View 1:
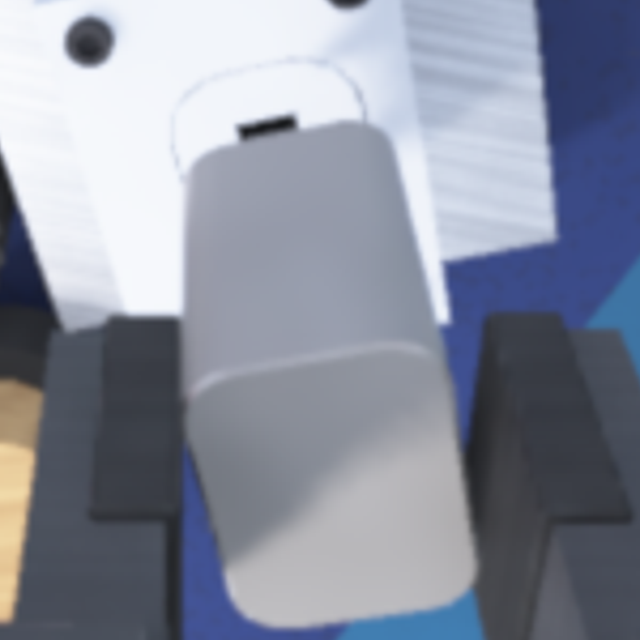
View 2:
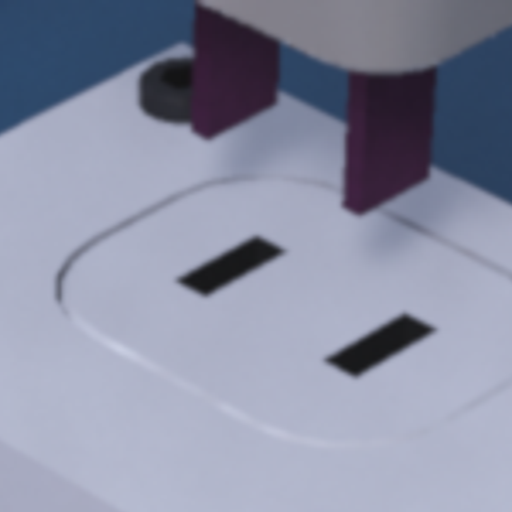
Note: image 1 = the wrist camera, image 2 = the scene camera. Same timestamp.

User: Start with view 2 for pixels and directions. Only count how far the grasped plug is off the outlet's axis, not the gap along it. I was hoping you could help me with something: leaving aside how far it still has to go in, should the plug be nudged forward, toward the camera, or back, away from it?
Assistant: forward

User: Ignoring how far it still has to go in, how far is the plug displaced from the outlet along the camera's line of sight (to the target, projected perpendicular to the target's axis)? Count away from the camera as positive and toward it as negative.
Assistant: +3 mm

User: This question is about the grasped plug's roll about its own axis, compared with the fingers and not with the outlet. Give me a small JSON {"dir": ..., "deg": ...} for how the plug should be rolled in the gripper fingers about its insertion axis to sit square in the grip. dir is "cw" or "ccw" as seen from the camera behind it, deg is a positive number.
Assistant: {"dir": "cw", "deg": 12.5}
